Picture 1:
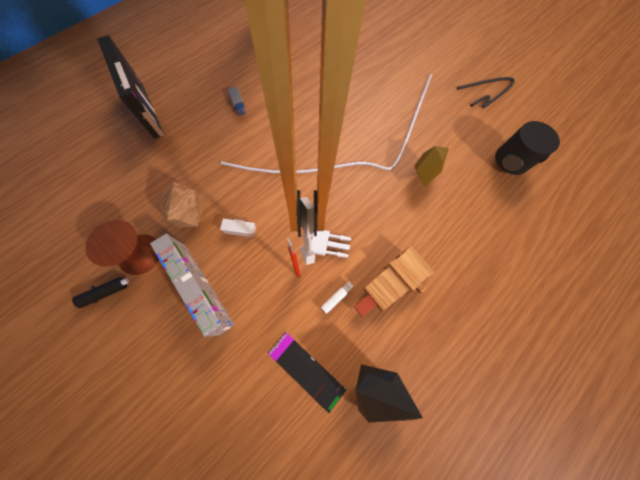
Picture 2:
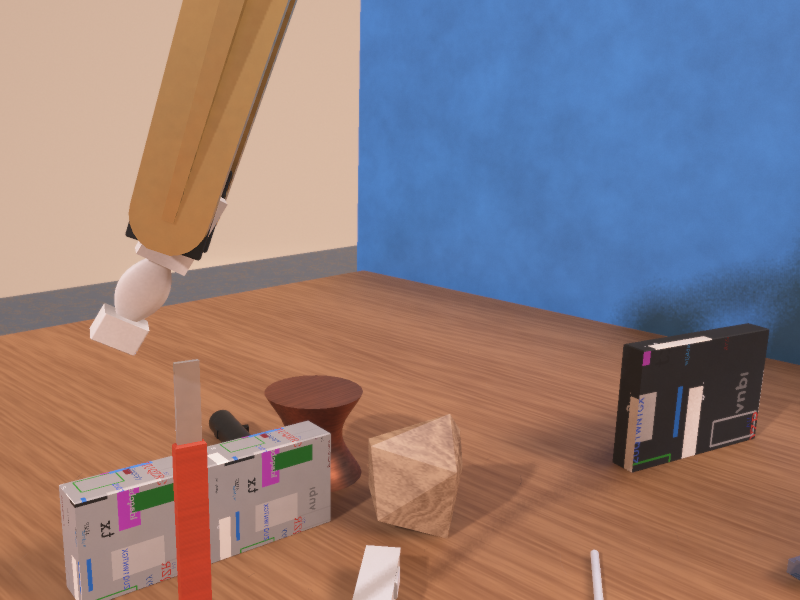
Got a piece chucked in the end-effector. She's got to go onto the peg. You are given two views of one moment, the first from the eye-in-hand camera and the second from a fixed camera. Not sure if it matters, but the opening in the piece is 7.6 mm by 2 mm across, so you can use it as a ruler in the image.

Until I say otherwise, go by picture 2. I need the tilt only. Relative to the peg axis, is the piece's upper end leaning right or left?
right

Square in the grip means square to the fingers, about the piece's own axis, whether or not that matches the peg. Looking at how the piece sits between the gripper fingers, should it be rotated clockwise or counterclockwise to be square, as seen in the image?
Clockwise

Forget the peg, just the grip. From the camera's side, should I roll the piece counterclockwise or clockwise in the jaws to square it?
clockwise

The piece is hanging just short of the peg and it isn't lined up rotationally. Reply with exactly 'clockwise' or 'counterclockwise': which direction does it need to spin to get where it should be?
counterclockwise

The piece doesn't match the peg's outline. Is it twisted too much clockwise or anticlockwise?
clockwise

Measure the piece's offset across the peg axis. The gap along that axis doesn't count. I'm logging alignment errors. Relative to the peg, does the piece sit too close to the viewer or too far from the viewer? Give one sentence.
It sits too close to the viewer.

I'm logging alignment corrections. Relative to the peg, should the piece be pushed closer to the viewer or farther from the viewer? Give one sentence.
It should be pushed farther from the viewer.

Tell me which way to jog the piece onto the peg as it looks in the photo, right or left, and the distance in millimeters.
Right, 19.0 millimeters

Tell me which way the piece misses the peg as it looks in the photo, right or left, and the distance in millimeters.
Left, 19.0 millimeters

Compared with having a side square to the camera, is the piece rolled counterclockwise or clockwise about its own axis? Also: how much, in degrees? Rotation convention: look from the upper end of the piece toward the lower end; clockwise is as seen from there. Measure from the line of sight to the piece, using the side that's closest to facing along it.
counterclockwise, 15°
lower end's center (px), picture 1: (307, 258)
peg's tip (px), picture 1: (289, 241)
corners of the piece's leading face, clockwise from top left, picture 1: (300, 254), (308, 252), (314, 262), (306, 265)
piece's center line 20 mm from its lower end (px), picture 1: (307, 237)
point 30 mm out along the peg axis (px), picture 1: (285, 228)
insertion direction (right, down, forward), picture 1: [-0.03, 0.30, 0.95]
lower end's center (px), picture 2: (111, 342)
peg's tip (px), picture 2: (186, 361)
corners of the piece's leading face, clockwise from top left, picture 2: (89, 328), (132, 345), (134, 357), (89, 339)
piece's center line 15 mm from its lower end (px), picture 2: (139, 295)
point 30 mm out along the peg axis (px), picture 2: (182, 256)
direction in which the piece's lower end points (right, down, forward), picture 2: [-0.54, 0.82, 0.17]
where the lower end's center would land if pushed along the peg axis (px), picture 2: (113, 377)
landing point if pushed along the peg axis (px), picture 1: (307, 261)
